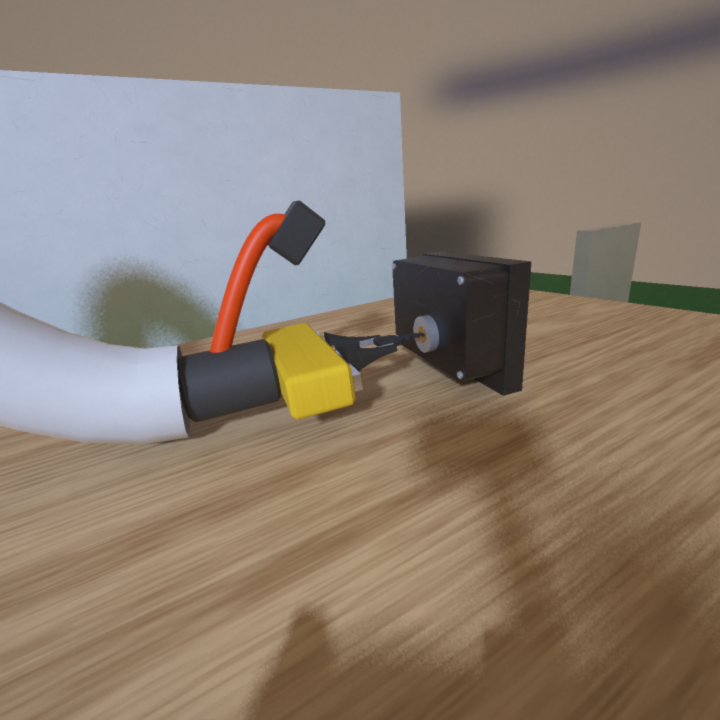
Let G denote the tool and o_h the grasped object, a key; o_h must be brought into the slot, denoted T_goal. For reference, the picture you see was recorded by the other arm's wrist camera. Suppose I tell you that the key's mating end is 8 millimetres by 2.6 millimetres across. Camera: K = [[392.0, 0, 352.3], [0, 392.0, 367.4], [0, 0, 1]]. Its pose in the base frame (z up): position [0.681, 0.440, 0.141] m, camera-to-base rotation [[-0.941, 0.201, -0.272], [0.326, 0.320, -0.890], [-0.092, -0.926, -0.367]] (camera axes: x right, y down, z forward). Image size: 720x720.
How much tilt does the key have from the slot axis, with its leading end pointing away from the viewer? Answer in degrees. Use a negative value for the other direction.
0
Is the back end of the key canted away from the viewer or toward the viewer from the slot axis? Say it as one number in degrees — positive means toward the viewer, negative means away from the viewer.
0
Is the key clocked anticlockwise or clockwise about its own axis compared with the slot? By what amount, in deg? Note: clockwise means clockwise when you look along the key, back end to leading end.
Hard to tell from this view: somewhere between 40° clockwise and 7° anticlockwise. A closer look or another angle would help.
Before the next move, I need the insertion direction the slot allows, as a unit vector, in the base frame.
[-1.00, 0.00, 0.00]
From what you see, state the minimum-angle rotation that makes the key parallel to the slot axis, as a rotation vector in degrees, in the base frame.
[0, 0, 0]
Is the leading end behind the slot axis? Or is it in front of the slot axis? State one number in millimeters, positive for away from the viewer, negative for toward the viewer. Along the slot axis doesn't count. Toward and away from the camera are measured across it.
0.0
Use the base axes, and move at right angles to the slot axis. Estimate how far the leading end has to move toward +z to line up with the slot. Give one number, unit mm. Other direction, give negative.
-0.1
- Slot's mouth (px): (422, 334)
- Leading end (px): (419, 334)
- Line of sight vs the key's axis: 64°
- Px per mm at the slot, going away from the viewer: 0.6
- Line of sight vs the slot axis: 63°
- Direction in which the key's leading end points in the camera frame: [0.94, -0.21, 0.27]
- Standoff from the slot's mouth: 2.3 mm
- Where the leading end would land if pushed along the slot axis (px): (422, 334)
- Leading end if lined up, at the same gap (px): (419, 335)
